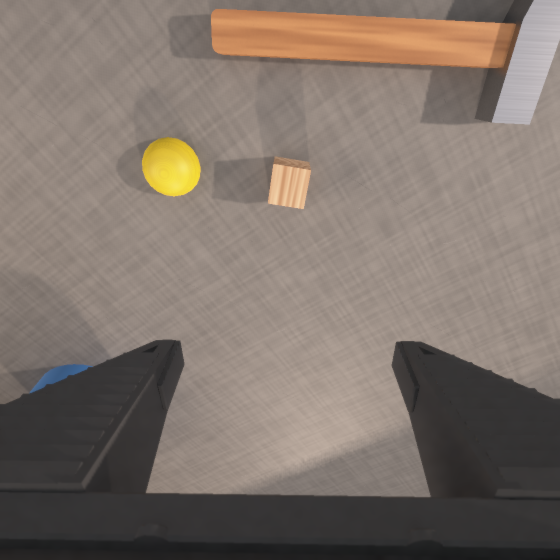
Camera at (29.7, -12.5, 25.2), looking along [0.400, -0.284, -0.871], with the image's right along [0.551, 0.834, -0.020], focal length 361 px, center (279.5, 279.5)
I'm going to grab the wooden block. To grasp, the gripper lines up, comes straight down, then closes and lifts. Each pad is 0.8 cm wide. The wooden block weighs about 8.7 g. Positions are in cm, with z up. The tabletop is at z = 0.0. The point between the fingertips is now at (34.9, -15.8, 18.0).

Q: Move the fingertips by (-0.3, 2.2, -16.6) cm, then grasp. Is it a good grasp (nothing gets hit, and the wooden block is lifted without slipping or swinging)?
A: No.

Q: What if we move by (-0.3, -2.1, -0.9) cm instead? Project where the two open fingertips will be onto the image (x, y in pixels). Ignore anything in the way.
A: (129, 354) and (313, 355)

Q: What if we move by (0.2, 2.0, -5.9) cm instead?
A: (263, 232) and (404, 232)

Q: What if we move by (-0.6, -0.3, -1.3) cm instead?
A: (171, 313) and (362, 314)

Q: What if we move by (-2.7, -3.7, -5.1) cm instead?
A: (97, 257) and (238, 257)
